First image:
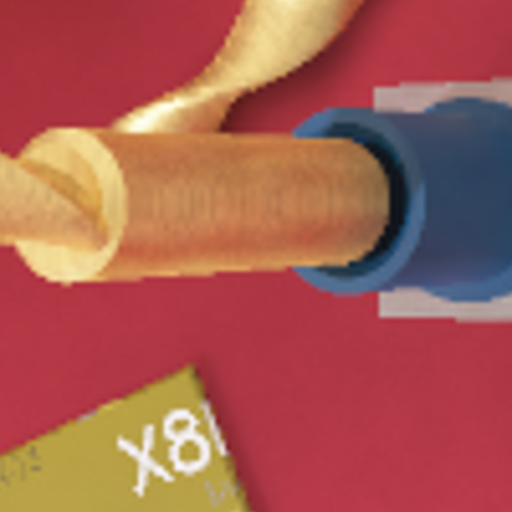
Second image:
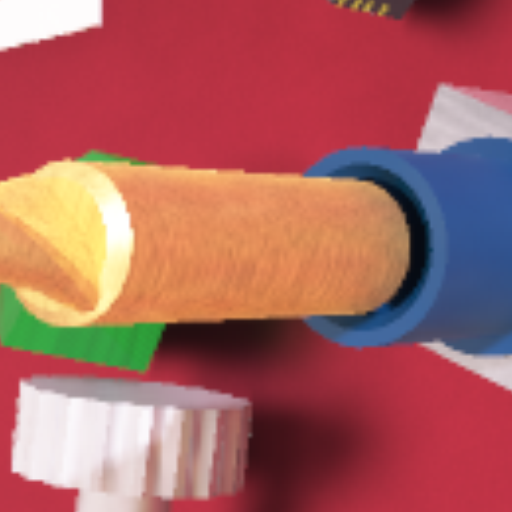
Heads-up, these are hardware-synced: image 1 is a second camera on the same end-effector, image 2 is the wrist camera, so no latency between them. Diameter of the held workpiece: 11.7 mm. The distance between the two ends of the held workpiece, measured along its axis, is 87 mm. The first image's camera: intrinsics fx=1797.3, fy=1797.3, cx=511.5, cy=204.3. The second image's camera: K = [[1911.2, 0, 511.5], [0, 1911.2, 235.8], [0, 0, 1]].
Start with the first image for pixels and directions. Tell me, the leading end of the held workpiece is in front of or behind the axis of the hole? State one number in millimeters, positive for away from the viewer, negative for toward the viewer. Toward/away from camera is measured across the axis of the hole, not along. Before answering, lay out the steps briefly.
The first image: leading end at (342, 201), hole at (344, 200)
The second image: leading end at (360, 247), hole at (360, 247)
Let g be the gap along the axis, d the offset away from the first image's camera, and s the offset downward in the first image
s ≈ 0.0 mm
In the first image it looks 0.2 mm out along the axis: 0.55 g + 0.84 d = 0.2
In the second image it looks 0.0 mm out along the axis: 0.54 g - 0.77 d - 0.34 s = 0.0
Solving: g = 0.2 mm, d = 0.1 mm
=> +0.1

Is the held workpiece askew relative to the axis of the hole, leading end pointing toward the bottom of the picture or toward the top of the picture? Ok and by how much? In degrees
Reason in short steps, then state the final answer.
Leading end at (342, 201)
30 mm back along its center line: (134, 204)
If it were straight, that would be at (133, 201)
The difference has a component of 2.5 px toward the bottom of the picture
At about 12.66 px/mm, that's 2.5 / 12.66 = 0.2 mm
Its tail end leans asin(0.2 / 30) = 0° that way
=> 0°

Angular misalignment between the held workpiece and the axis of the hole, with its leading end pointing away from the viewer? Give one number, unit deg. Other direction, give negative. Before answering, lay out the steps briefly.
Leading end at (342, 201)
30 mm back along its center line: (134, 204)
If it were straight, that would be at (133, 201)
The difference has a component of 1.1 px toward the viewer
At about 9.93 px/mm, that's 1.1 / 9.93 = 0.1 mm
Its tail end leans asin(0.1 / 30) = 0° that way
=> 0
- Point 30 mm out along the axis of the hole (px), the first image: (135, 201)
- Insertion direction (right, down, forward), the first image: [0.47, 0.00, 0.88]
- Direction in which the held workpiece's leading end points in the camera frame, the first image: [0.47, -0.01, 0.89]
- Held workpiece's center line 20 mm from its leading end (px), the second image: (221, 245)
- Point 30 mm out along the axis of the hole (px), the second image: (140, 247)
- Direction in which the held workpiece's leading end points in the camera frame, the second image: [0.47, 0.01, 0.88]
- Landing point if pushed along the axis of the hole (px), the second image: (361, 247)
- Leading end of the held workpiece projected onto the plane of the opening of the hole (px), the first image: (343, 201)

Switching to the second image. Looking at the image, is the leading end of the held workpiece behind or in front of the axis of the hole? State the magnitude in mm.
0.1 mm in front
